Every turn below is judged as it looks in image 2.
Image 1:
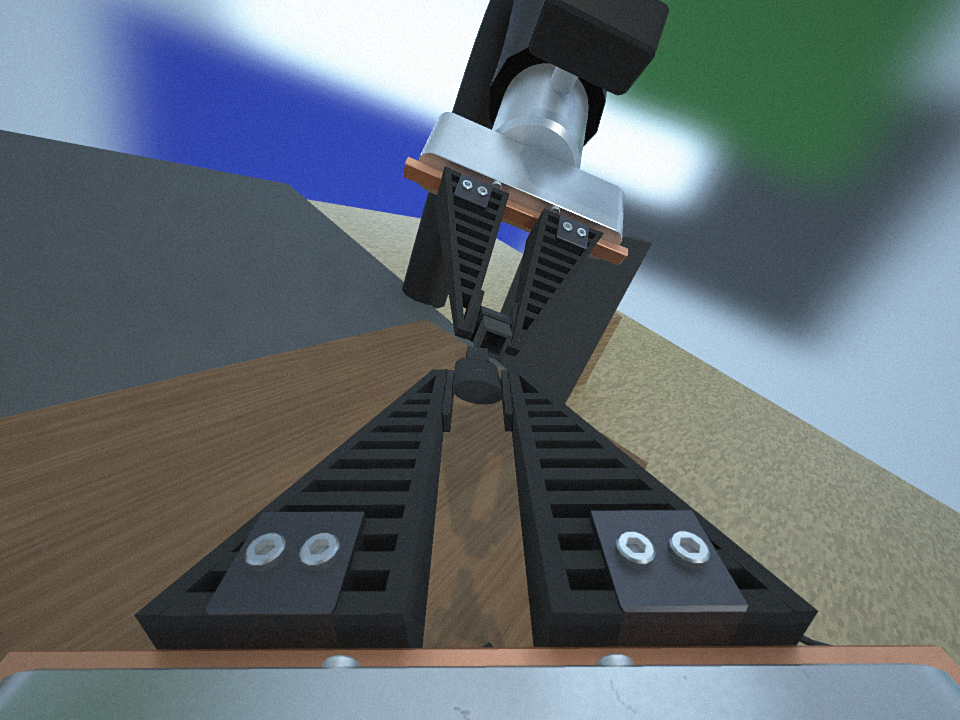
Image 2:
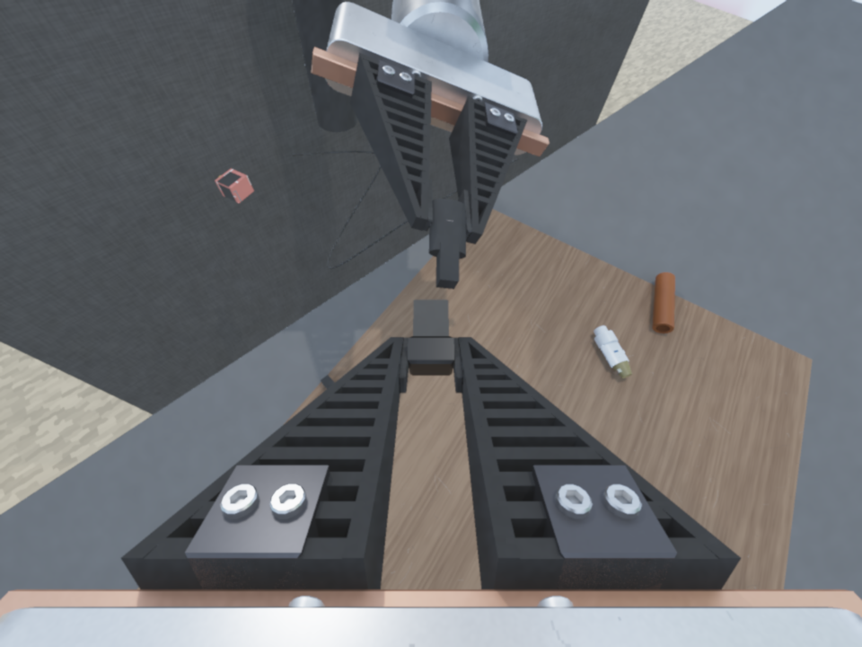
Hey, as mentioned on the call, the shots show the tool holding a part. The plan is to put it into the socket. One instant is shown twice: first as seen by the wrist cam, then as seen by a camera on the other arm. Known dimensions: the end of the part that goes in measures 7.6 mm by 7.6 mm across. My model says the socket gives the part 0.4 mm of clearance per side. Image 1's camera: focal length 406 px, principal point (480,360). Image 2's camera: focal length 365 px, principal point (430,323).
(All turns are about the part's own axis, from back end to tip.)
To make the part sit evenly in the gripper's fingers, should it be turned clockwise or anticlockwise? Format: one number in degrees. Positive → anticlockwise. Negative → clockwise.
-9.9
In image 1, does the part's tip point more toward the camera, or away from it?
away
